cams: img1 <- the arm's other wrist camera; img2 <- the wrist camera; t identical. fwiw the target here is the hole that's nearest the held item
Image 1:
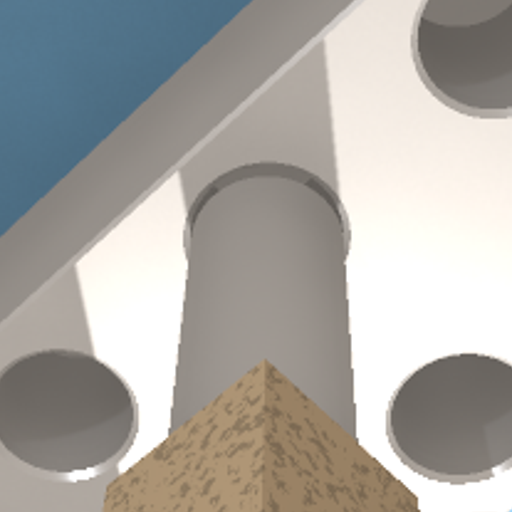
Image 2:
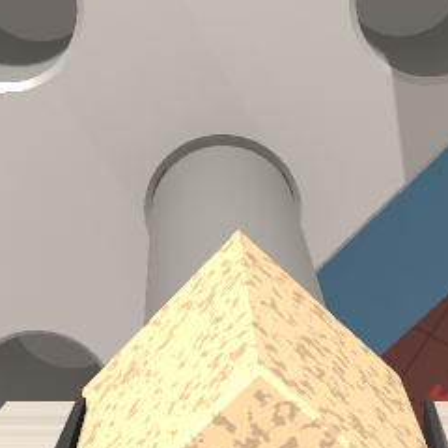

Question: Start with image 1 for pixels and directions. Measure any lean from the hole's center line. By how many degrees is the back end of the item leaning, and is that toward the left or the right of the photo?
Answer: 3°, toward the left.

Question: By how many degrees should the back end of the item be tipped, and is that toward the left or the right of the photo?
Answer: 3°, toward the right.

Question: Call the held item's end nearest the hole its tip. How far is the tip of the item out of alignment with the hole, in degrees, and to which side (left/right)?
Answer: 3 degrees, right
